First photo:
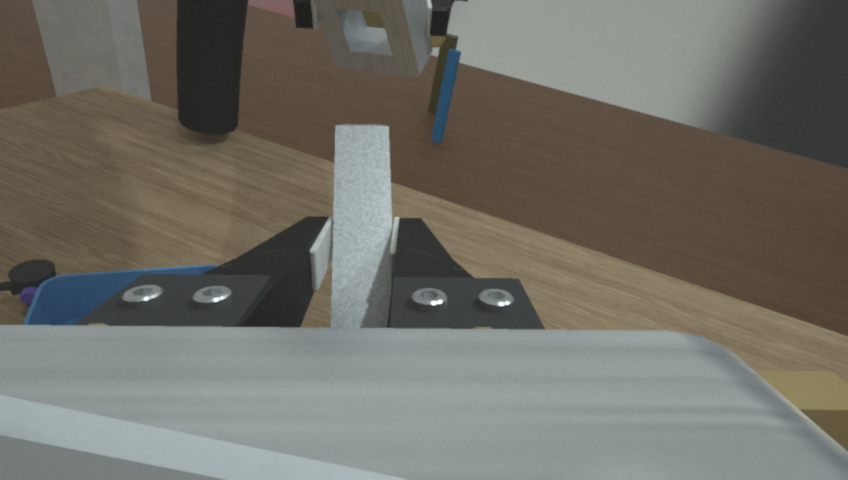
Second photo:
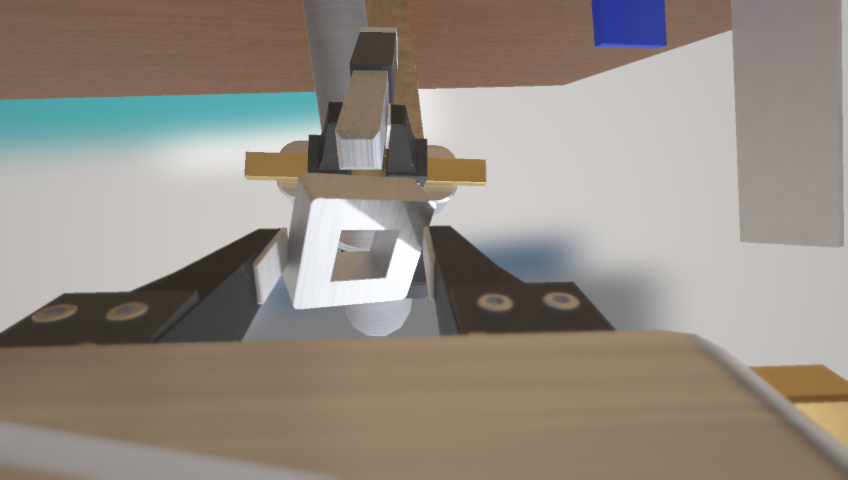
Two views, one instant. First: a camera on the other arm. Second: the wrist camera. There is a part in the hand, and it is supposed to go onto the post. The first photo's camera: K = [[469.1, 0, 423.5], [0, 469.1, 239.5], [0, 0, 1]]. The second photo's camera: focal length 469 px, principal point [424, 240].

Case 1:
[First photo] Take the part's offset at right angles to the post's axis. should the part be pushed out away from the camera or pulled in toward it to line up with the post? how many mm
pushed out away from the camera, 2.1 mm
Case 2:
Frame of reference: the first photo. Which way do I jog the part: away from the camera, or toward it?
away
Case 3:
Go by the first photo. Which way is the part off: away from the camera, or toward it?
toward
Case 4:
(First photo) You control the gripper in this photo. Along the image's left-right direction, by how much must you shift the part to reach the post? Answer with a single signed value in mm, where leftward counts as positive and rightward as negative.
+0.7 mm
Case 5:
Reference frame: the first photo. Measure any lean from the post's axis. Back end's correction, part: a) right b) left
b
